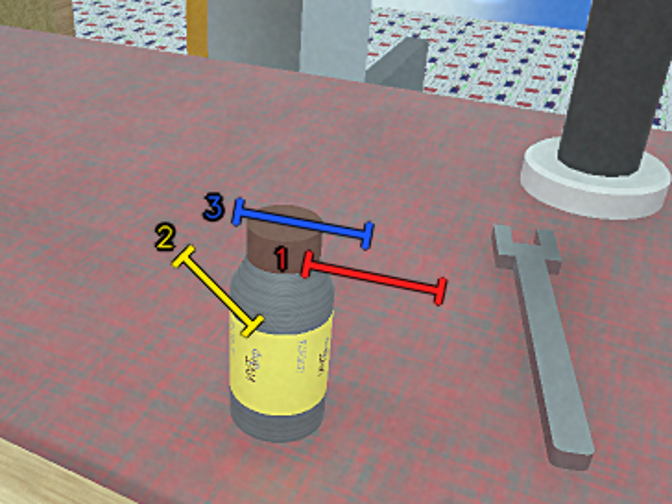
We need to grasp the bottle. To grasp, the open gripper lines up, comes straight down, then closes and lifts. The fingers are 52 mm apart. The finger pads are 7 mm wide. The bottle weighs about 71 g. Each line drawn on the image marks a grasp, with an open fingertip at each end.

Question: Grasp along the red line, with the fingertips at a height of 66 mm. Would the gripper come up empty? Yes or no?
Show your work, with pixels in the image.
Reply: Open fingertips: (307, 264) and (440, 291)
Way in: a finger hits the bottle at (301, 207).
Answer: Yes
